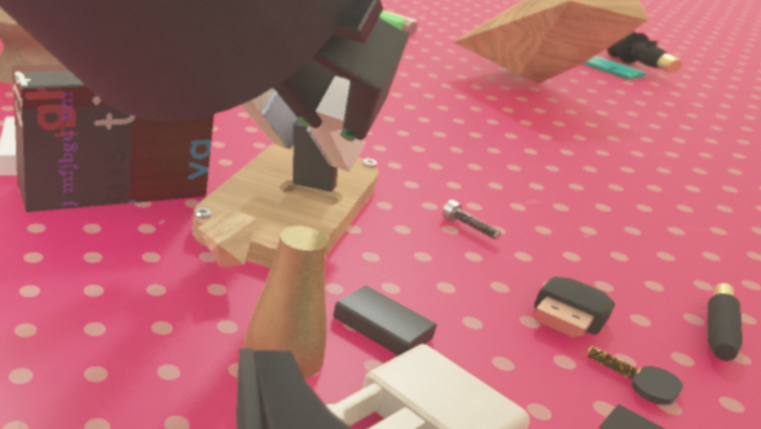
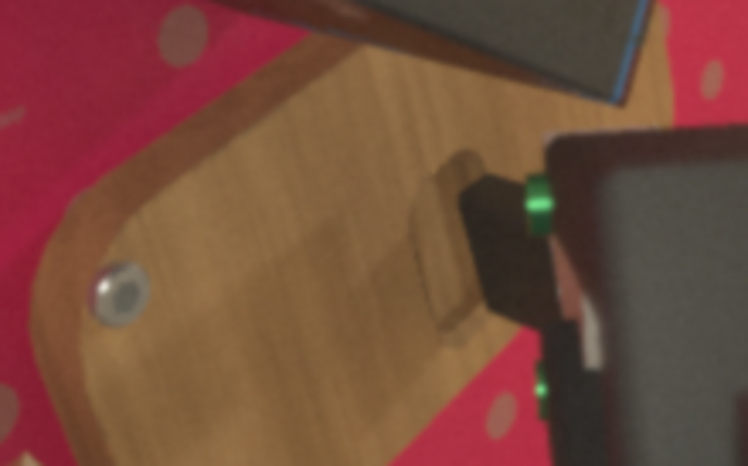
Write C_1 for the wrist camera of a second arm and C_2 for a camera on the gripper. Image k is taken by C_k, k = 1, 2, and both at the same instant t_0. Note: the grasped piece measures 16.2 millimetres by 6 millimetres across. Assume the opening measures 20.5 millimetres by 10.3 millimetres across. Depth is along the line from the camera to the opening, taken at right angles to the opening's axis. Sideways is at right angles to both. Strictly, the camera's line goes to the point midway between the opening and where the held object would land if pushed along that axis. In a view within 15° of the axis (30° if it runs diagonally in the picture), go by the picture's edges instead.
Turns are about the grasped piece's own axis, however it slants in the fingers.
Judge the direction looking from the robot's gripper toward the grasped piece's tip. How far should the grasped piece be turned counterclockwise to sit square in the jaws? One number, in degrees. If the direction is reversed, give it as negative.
-11
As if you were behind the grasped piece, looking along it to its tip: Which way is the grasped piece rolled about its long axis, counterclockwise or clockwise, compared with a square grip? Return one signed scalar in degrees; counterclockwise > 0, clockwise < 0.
11
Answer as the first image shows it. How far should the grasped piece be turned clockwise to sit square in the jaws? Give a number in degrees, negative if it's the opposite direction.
11
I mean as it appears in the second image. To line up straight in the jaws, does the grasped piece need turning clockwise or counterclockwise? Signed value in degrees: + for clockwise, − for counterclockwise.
11
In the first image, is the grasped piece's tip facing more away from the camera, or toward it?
away
